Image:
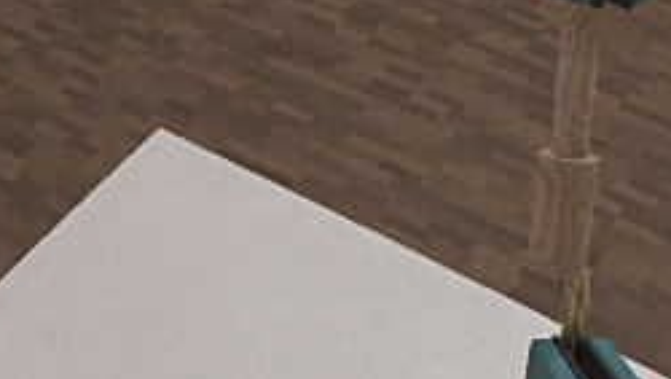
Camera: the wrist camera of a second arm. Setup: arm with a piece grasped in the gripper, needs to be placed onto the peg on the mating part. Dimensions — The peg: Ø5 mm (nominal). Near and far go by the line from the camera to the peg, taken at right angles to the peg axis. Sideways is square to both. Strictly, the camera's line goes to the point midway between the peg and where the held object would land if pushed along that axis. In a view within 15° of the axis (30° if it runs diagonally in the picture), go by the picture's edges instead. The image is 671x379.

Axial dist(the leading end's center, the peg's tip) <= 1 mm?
yes
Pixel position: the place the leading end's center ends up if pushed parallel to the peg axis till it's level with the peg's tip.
[555, 269]
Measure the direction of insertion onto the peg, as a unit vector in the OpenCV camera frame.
[-0.03, 0.95, 0.30]
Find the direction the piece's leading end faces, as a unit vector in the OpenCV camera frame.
[-0.03, 0.95, 0.30]
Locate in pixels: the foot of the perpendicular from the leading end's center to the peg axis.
[582, 270]
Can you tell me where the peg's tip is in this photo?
[581, 270]
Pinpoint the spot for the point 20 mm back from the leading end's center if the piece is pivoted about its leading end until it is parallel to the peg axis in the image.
[567, 167]
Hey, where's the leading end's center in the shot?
[555, 268]
